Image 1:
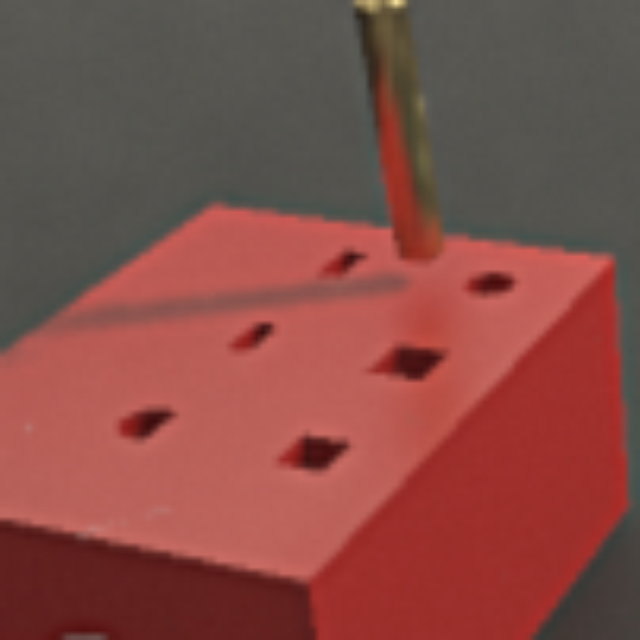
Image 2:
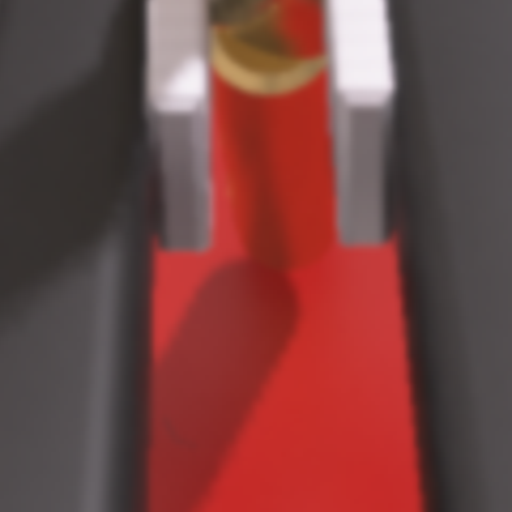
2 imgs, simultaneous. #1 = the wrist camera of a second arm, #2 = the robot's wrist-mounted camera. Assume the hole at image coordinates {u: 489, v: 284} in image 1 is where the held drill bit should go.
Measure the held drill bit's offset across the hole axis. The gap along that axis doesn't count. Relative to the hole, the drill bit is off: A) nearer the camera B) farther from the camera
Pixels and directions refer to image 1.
B
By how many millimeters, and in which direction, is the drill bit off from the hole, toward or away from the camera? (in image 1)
4 mm away from the camera
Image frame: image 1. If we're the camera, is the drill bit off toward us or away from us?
away from us
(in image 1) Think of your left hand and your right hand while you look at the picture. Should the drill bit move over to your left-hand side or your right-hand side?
It should move over to the right-hand side.
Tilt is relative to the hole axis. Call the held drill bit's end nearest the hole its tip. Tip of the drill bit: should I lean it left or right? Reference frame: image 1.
Left.
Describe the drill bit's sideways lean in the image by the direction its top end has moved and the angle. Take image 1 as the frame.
Left, 2°
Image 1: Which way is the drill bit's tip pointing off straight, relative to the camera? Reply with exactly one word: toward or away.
away
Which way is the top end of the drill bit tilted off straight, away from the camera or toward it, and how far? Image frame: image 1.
Toward the camera, 2 degrees
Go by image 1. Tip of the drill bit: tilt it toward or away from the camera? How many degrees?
Toward, 2°
